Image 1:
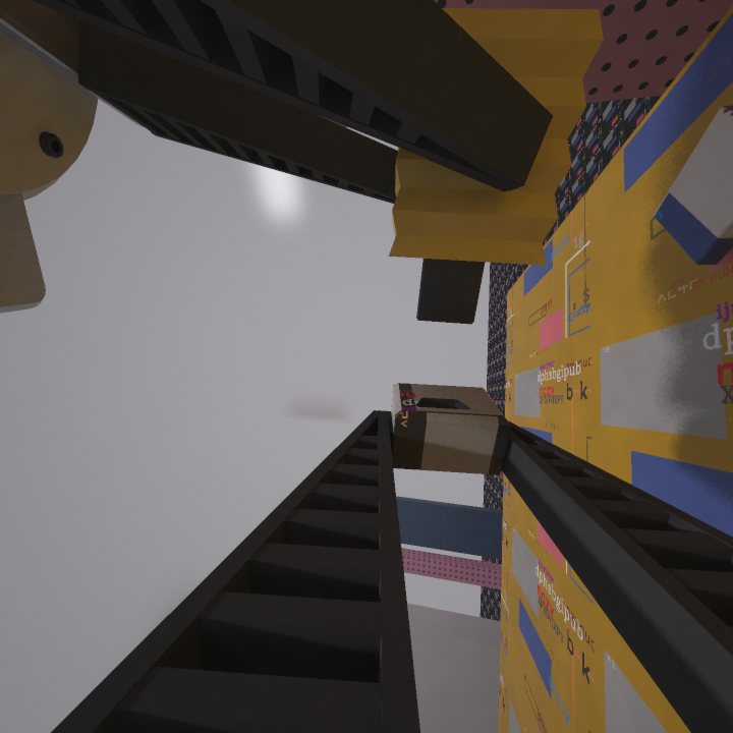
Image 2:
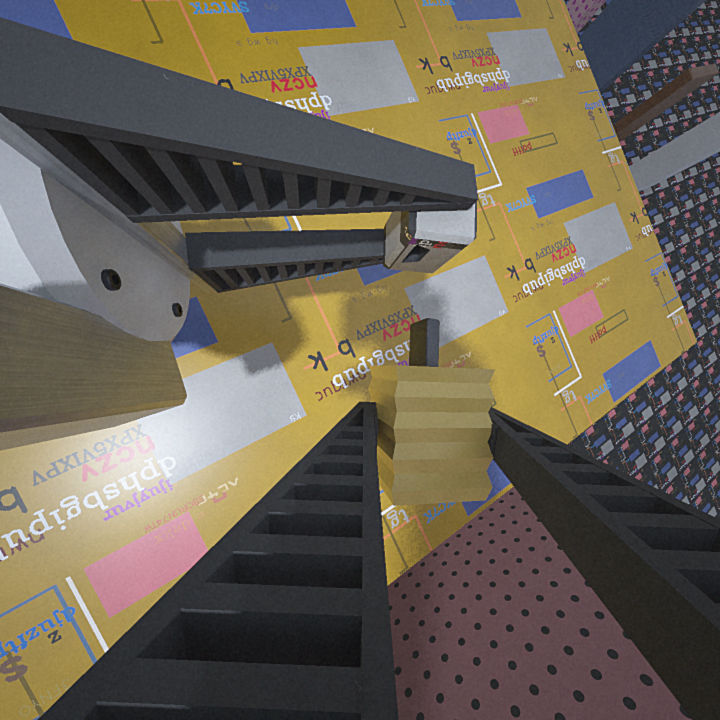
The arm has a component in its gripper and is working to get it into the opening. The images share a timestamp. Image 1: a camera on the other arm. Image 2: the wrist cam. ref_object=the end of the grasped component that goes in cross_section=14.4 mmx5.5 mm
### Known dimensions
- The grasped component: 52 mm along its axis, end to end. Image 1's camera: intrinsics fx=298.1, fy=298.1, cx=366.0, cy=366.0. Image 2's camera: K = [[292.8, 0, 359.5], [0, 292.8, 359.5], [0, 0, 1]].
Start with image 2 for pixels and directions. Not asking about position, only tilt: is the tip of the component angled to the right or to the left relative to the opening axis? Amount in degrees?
0°
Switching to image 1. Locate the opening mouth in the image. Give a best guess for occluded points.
(441, 403)
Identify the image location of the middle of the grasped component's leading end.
(443, 320)
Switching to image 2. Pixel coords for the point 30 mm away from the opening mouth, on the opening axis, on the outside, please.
(413, 344)
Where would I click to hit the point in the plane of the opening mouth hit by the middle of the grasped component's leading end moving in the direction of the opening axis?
(427, 254)
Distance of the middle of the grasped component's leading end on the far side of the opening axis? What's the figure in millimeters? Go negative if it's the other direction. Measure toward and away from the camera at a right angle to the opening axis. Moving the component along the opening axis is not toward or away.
-1
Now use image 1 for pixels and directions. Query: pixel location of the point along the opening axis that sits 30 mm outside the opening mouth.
(457, 292)
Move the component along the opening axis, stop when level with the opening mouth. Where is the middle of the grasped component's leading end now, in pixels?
(433, 397)
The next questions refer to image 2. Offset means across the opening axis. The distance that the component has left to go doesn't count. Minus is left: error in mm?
4 mm
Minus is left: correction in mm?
-4 mm
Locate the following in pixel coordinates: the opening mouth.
(416, 255)
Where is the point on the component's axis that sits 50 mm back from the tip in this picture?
(420, 477)
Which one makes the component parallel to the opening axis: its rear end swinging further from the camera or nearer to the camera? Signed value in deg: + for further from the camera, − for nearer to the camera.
-1
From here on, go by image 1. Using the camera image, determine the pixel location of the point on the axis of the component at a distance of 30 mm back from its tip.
(462, 187)
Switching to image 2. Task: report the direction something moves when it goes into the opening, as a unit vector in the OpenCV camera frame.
[0.04, -1.00, 0.05]
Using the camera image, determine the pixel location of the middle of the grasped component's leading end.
(425, 321)
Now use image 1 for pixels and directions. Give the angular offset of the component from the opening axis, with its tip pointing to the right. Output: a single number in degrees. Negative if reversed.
-1
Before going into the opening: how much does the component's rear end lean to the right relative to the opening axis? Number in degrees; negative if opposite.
1
